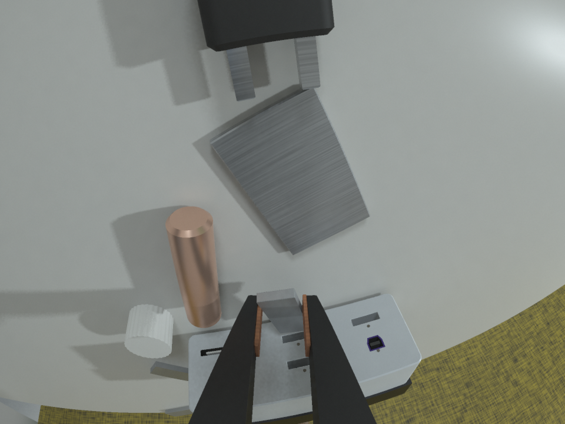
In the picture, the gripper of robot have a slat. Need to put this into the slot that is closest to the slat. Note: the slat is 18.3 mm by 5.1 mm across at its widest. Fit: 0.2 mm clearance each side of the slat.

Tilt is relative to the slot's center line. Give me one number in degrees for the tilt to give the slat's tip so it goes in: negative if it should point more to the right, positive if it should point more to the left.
+7°
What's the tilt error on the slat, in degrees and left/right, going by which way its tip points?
7° right
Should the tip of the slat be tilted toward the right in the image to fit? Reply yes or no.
no
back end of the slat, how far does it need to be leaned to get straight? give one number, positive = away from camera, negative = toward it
+9°
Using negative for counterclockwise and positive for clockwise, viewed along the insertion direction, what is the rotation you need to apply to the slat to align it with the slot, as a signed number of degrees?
-9°
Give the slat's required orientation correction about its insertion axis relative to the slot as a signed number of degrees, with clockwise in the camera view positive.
-9°
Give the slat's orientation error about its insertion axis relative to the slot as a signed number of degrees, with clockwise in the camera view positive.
9°
